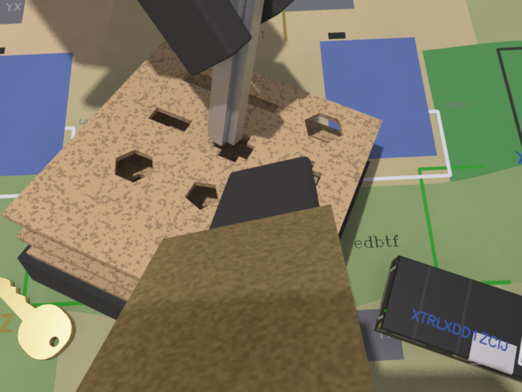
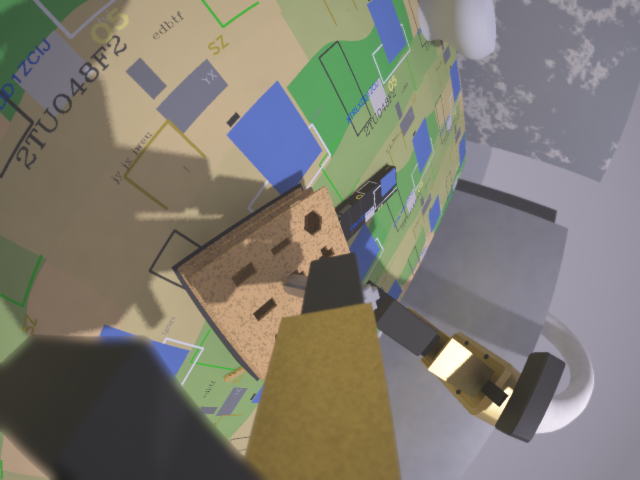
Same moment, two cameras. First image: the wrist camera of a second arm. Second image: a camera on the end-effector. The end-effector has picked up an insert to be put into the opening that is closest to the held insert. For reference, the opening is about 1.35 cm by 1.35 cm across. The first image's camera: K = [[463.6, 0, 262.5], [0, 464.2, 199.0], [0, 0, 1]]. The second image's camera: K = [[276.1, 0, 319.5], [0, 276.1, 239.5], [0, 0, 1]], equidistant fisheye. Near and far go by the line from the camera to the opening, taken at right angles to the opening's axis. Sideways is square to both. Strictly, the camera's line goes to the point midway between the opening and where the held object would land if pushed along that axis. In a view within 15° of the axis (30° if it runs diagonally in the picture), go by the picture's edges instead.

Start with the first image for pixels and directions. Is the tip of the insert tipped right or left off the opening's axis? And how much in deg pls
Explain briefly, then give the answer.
Tip at (224, 136)
50 mm back along its center line: (240, 6)
If it were straight, that would be at (230, 17)
The difference has a component of 8.9 px right
At about 3.47 px/mm, that's 8.9 / 3.47 = 2.6 mm
Its rear end leans asin(2.6 / 50) = 3° that way, so its tip points left
Final answer: Left, 3°
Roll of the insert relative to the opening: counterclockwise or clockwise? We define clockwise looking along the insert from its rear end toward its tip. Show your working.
Across its tip, its midline runs from (213, 130) to (235, 142)
Matched to the opening, that would run from (211, 131) to (236, 141)
So it's rolled about 9° clockwise
Final answer: Clockwise
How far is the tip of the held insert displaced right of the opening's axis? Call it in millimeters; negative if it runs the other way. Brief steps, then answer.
Tip at (224, 136), opening at (234, 145)
Gap along the axis ≈ 0.9 mm
Pushed straight in, it lands at (224, 138)
Its miss has a component of 10.6 px left
Scale that way ≈ 2.69 px/mm
Offset = 10.6 / 2.69 = 3.9 mm
Final answer: -3.9
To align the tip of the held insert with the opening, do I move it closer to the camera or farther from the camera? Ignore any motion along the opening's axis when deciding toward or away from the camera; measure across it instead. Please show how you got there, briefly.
The first image: tip at (224, 136), opening at (234, 145)
The second image: tip at (292, 284), opening at (298, 281)
Let g be the gap along the axis, d the offset away from the first image's camera, and s the offset to the right in the first image
s ≈ -3.9 mm
In the first image it looks 3.0 mm out along the axis: 0.66 g + 0.75 d + 0.01 s = 3.0
In the second image it looks -2.5 mm out along the axis: 0.65 g - 0.74 d + 0.19 s = -2.5
Solving: g = 1.0 mm, d = 3.2 mm
Final answer: Closer
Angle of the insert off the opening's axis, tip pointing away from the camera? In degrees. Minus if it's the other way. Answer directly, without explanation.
-8
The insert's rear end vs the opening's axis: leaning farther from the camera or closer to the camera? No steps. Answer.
Farther
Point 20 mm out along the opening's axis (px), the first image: (237, 106)
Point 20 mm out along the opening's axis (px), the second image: (320, 288)
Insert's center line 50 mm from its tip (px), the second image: (351, 296)
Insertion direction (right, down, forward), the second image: [-0.67, -0.10, 0.73]
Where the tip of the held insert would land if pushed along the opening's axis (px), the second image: (291, 284)
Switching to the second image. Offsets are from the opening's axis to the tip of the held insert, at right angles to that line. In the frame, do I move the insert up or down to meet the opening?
up
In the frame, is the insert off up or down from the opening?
down
